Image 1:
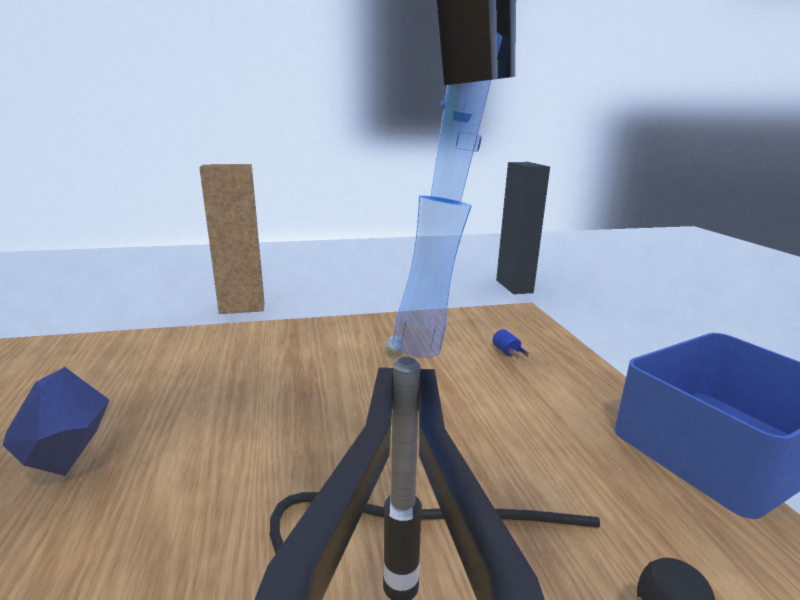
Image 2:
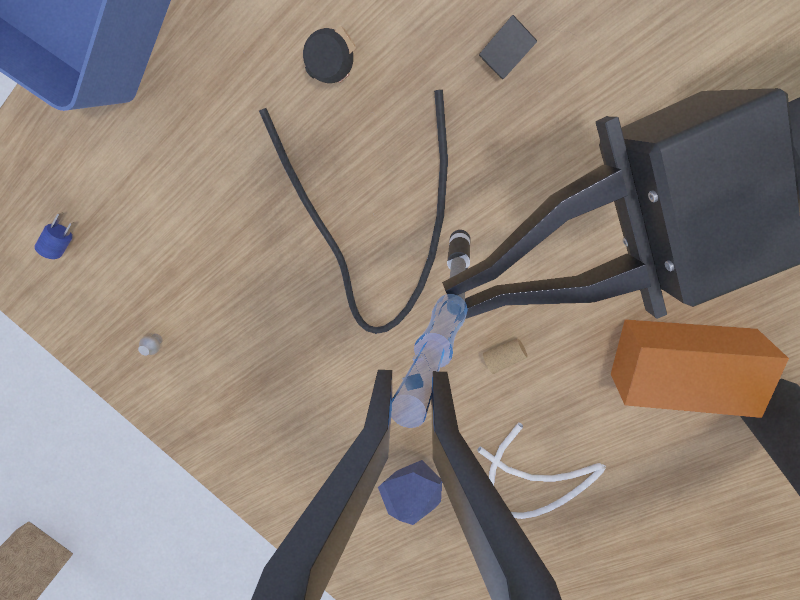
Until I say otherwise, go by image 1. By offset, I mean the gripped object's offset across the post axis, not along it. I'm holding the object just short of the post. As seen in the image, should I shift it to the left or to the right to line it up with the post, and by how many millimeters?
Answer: To the left, 2.7 mm
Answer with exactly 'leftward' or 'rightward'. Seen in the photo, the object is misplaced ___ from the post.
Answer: rightward
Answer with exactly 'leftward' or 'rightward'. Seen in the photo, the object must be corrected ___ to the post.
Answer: leftward
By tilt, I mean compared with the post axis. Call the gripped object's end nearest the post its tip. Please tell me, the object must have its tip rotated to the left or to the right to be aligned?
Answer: To the right.
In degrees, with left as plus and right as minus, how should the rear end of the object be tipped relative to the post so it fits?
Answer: +9°
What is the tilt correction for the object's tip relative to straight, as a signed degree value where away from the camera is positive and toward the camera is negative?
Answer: +4°
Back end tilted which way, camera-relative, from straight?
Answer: Away from the camera.
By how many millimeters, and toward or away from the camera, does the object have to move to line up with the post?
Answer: 1.0 mm toward the camera.
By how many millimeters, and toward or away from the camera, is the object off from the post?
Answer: 1.0 mm away from the camera.
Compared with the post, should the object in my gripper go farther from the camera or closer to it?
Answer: It should go closer to the camera.
